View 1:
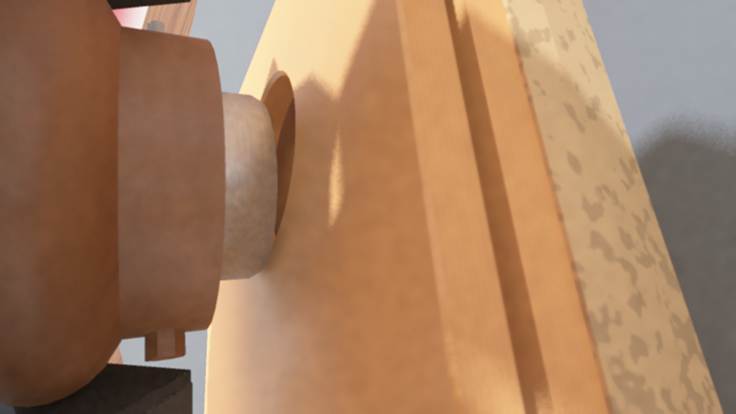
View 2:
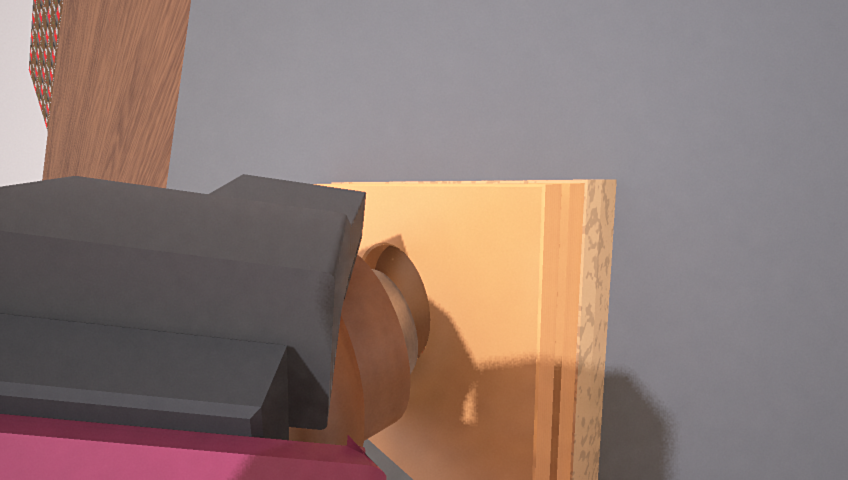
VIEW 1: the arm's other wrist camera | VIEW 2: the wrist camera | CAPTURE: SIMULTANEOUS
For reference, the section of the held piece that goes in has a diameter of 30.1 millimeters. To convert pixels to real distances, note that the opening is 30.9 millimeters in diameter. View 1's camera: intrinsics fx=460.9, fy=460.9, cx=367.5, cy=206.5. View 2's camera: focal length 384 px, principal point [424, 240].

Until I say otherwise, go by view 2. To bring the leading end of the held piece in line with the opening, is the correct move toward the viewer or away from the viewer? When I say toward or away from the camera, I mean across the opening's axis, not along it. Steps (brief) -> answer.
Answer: View 2: tip at [383, 323], opening at [388, 303]
View 1: tip at [253, 187], opening at [265, 164]
Let g be the gap along the axis, d the offset away from view 2's camera, and s the offset downward in view 2
s ≈ 4.5 mm
In view 2 it looks 2.6 mm out along the axis: 0.83 g + 0.55 d - 0.01 s = 2.6
In view 1 it looks 4.1 mm across the axis (down is positive): 0.79 d + 0.61 s = 4.1
Solving: g = 2.1 mm, d = 1.7 mm
=> Toward
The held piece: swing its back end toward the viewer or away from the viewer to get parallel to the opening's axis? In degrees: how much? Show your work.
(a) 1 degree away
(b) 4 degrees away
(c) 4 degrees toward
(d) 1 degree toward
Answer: If it were straight, the held piece would be seen about 58° from end-on
It's seen about 62° from end-on
Its back end leans 62 - 58 = 4° away from the viewer, so its tip points toward the viewer
=> c
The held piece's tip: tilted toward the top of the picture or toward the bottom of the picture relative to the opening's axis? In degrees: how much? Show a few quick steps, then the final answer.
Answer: Tip at [383, 323]
10 mm back along its center line: [349, 336]
If it were straight, that would be at [349, 333]
The difference has a component of 2.9 px toward the bottom of the picture
At about 4.17 px/mm, that's 2.9 / 4.17 = 0.7 mm
Its back end leans asin(0.7 / 10) = 4° that way, so its tip points toward the top of the picture
=> 4 degrees up
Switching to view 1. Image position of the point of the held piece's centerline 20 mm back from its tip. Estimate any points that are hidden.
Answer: [117, 184]
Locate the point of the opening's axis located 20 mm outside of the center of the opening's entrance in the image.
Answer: [137, 146]
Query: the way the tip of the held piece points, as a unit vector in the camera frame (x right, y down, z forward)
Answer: [0.89, 0.00, 0.45]
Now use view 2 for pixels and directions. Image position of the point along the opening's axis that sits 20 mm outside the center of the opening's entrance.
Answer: [317, 322]
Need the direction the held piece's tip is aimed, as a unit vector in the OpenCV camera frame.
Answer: [0.77, -0.20, 0.61]
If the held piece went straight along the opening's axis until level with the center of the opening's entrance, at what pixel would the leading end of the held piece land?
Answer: [390, 321]
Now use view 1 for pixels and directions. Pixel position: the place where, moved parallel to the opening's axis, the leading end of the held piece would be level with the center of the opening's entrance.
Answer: [265, 188]
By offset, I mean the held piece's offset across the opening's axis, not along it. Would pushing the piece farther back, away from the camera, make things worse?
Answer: No
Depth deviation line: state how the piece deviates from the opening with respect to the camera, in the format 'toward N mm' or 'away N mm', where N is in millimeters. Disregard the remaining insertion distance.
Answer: toward 2.4 mm
